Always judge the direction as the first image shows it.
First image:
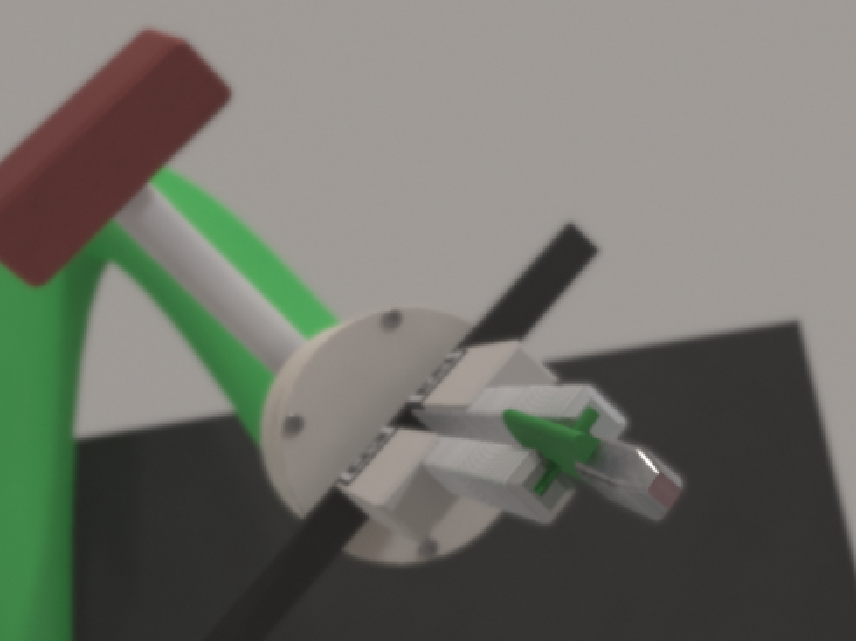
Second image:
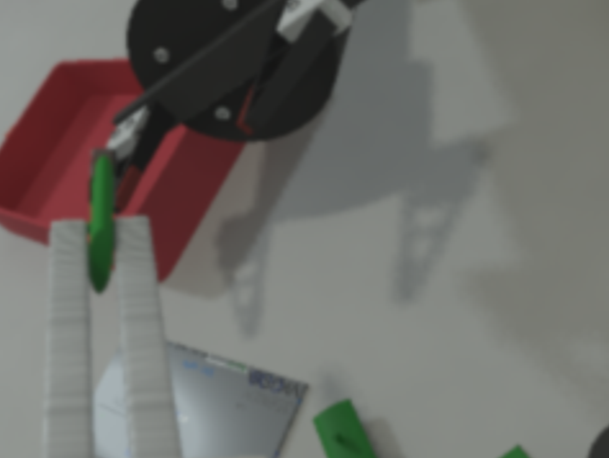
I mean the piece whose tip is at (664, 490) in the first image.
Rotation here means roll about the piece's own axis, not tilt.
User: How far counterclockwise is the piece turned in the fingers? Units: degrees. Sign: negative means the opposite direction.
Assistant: 4
